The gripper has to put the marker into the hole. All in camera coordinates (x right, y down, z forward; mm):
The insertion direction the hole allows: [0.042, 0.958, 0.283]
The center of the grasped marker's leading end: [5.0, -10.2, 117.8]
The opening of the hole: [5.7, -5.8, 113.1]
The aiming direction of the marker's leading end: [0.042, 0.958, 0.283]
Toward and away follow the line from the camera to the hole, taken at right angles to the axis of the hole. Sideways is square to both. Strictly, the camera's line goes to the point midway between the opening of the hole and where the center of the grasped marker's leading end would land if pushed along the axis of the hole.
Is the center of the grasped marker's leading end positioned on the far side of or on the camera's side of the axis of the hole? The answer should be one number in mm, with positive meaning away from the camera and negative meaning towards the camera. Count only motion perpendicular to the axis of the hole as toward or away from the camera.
5.7
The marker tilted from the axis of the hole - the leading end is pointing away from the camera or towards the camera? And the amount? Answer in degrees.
0°
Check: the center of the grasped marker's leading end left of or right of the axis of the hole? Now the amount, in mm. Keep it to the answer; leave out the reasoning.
0.8 mm left
